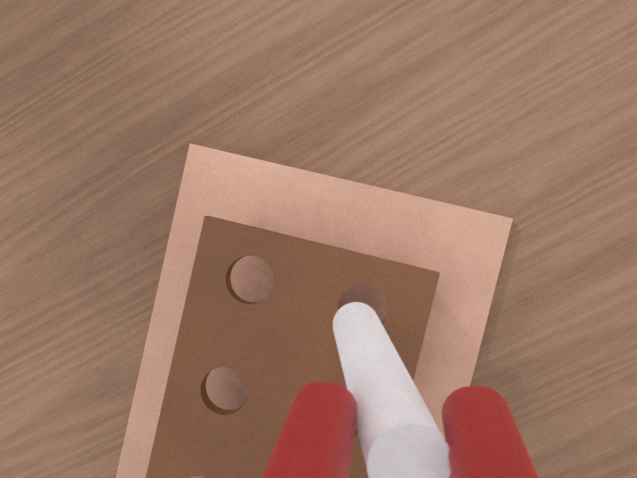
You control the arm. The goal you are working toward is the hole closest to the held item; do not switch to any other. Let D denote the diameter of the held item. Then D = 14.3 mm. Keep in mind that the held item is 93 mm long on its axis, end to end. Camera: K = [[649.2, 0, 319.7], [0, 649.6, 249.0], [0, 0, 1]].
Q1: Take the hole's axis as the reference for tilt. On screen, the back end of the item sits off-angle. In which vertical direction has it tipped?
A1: Down
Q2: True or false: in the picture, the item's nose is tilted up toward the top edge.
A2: True
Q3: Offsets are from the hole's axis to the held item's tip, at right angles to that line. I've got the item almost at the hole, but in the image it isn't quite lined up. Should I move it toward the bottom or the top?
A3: top
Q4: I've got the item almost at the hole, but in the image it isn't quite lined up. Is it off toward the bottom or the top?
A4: bottom
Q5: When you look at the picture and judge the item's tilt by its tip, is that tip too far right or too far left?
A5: The tip is too far left.
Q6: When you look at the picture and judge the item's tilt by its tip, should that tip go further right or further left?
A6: The tip should go further right.
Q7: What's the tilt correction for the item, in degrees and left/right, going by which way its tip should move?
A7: 9° right
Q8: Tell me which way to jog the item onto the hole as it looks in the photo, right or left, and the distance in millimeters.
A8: Right, 1 millimeter
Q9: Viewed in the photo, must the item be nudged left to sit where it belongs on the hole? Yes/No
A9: No
